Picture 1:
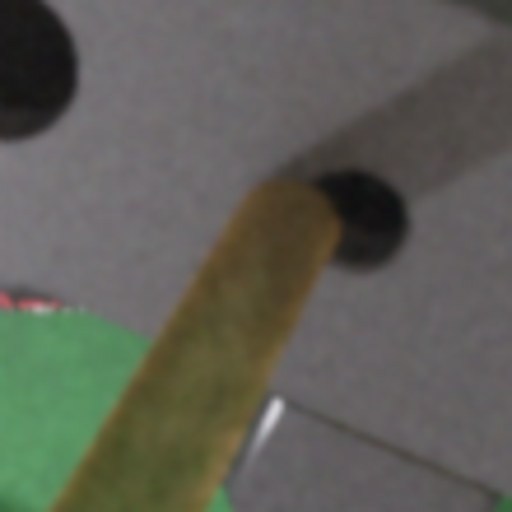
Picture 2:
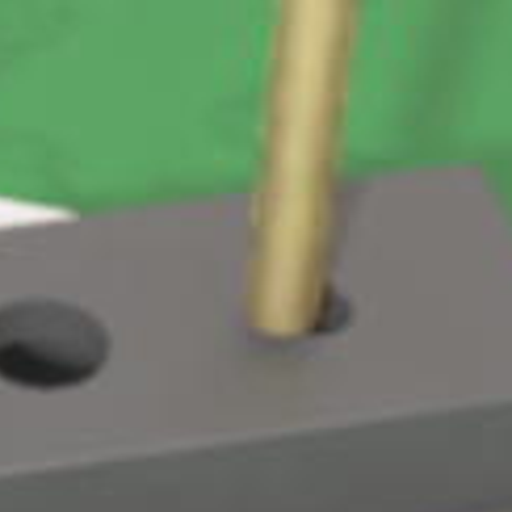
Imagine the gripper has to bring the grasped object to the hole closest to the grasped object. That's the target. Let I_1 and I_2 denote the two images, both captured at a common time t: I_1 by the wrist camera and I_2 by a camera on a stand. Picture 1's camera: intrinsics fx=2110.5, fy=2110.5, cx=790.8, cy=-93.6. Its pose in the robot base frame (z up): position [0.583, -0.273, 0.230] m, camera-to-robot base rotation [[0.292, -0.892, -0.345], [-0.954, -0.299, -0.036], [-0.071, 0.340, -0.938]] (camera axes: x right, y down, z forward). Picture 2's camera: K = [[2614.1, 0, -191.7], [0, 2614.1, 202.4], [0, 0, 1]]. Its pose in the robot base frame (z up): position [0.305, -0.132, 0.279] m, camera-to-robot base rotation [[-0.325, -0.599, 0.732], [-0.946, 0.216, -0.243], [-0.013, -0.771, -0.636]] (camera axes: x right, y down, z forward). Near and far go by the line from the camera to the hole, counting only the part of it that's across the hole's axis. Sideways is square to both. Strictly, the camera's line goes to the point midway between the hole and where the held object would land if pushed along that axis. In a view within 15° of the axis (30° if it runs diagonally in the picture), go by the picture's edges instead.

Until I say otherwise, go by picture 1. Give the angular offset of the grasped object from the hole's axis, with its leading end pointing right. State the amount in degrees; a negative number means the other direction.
-1
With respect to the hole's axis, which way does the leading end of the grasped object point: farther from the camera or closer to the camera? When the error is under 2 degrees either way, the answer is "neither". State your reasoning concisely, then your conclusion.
If it were straight, the grasped object would be seen about 33° from end-on
It's seen about 26° from end-on
Its back end leans 33 - 26 = 7° closer to the camera, so its leading end points farther from the camera
=> farther
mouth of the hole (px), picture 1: [354, 221]
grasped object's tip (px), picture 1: [285, 226]
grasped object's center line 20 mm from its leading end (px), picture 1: [222, 342]
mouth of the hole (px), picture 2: [312, 305]
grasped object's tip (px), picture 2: [279, 312]
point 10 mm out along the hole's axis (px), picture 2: [322, 237]
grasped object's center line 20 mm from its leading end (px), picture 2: [298, 158]
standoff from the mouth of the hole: 1.5 mm
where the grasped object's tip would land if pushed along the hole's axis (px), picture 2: [278, 323]
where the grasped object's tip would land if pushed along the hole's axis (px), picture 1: [291, 217]
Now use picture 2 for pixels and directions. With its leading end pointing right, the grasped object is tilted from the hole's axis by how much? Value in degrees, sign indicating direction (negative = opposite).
+1
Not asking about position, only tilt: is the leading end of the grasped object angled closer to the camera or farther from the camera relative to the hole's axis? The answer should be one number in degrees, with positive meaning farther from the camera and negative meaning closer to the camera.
-7
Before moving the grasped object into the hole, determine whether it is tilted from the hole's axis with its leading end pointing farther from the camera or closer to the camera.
closer
